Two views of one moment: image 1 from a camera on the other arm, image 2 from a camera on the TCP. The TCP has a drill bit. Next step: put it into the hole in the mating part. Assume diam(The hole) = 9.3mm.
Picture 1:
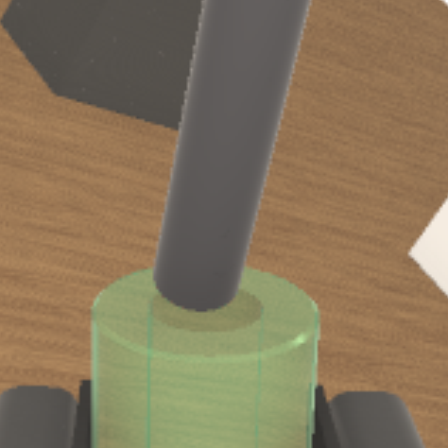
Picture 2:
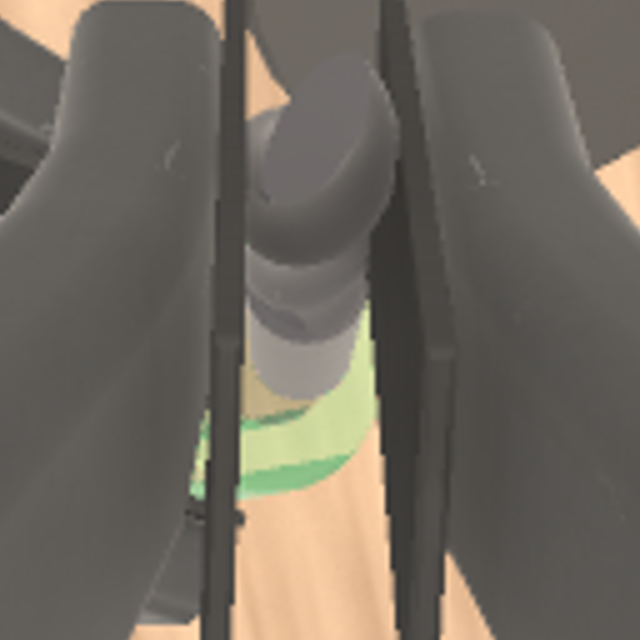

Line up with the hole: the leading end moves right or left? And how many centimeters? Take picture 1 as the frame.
Right, 0.09 cm
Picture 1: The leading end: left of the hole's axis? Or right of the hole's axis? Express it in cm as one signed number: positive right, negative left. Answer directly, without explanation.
-0.09
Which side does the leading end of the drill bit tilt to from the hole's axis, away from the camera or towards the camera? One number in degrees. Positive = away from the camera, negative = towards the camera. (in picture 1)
24
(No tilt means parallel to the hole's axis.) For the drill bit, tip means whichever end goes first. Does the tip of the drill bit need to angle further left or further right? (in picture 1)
Further right
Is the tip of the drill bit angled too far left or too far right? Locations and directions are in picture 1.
Too far left
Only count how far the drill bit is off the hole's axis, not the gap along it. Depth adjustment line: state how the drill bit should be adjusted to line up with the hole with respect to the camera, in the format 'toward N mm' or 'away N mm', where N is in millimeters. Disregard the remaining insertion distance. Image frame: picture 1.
toward 1.6 mm
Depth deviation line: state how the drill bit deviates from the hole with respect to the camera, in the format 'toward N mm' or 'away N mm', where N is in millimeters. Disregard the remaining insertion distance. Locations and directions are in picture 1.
away 1.6 mm
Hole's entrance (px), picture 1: (205, 306)
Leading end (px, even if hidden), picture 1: (195, 283)
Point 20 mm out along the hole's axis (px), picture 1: (212, 67)
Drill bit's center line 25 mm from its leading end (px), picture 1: (246, 48)
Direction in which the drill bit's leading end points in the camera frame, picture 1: [-0.12, 0.68, 0.73]
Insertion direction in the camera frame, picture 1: [-0.01, 0.92, 0.39]
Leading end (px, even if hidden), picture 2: (301, 349)
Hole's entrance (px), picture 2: (269, 356)
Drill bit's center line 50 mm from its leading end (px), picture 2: (308, 252)
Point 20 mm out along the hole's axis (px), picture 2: (400, 322)
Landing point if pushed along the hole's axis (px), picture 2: (293, 351)
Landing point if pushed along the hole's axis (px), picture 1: (194, 297)
